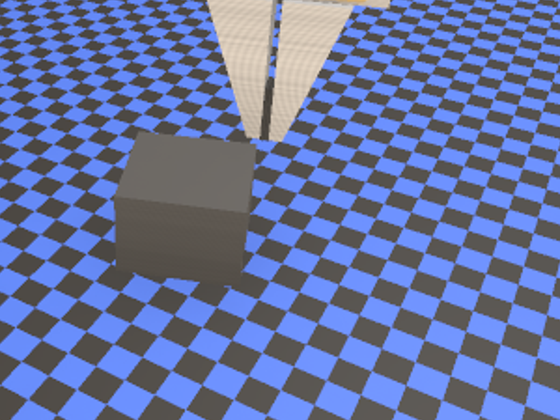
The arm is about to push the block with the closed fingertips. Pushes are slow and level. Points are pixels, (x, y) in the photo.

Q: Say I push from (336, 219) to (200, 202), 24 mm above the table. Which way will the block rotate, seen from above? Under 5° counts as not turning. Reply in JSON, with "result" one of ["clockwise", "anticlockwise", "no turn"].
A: {"result": "no turn"}
